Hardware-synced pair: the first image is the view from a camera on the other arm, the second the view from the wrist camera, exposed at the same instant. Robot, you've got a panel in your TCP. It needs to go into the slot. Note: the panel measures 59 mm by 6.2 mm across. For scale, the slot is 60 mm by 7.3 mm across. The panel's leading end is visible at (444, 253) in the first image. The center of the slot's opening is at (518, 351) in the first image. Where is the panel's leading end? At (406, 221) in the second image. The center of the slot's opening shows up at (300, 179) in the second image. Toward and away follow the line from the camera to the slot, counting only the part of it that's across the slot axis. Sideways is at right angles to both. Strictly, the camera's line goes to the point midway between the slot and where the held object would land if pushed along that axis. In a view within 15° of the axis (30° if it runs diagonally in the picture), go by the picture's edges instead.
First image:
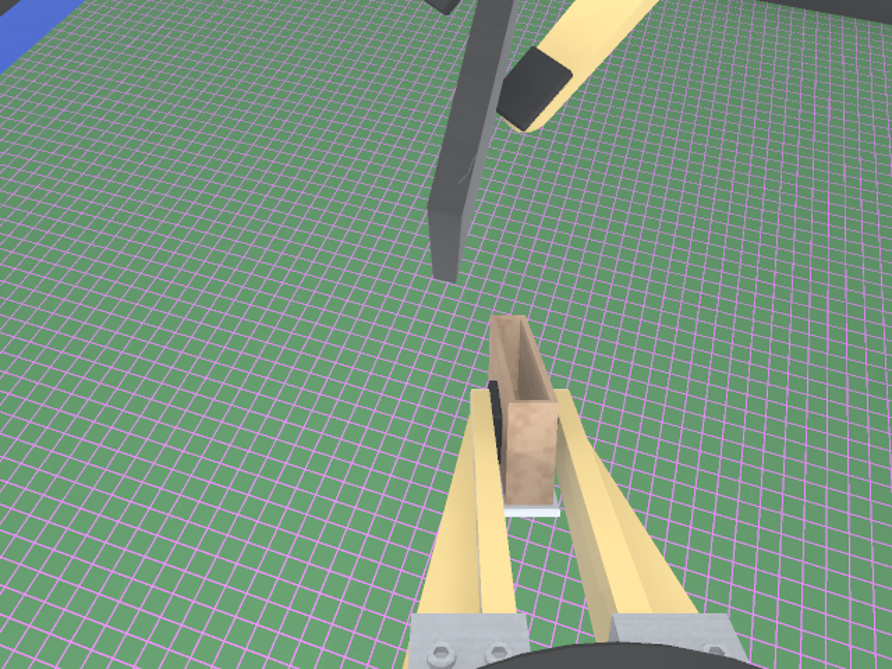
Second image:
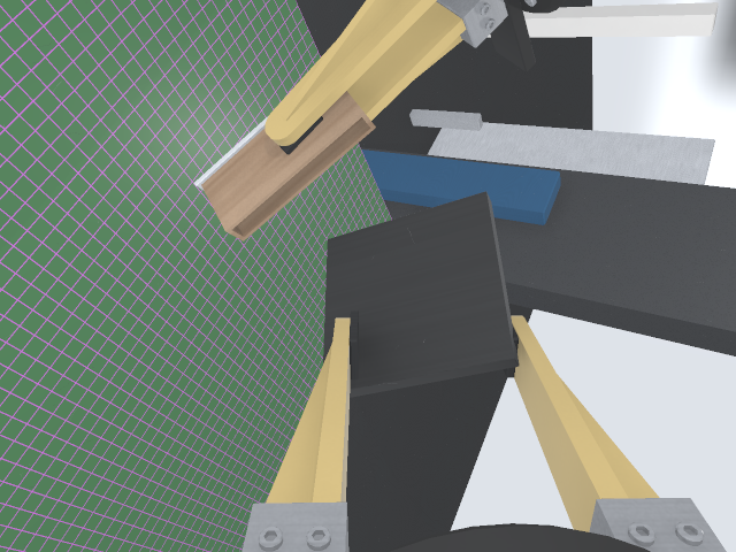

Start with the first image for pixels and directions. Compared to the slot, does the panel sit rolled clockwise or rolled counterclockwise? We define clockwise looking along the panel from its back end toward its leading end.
Clockwise
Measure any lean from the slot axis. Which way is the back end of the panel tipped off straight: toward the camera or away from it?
The back end is tipped away from the camera.
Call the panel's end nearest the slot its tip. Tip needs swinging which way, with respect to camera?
Away from the camera.
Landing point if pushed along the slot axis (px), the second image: (365, 167)
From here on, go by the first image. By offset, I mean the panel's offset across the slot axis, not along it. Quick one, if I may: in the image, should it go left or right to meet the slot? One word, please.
right
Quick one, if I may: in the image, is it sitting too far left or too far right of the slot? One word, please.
left
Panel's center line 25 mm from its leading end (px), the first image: (470, 143)
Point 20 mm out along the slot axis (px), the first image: (521, 274)
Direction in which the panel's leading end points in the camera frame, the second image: [-0.01, -0.84, 0.55]
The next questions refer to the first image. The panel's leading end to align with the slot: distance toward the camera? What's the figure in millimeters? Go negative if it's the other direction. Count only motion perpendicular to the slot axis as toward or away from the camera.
-20.5
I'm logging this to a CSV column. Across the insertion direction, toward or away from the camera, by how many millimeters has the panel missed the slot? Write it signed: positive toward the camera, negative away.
20.5
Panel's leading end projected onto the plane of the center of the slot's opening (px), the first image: (444, 380)
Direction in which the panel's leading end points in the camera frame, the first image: [-0.23, 0.97, -0.12]
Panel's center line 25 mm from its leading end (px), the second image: (409, 281)
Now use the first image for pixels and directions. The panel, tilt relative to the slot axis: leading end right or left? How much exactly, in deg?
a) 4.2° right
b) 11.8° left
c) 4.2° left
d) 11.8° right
b
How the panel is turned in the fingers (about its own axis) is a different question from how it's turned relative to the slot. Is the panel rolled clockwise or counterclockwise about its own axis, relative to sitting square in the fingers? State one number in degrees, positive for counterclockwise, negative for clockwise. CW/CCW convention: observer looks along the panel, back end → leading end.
+25.2
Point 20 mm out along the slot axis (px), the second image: (326, 218)
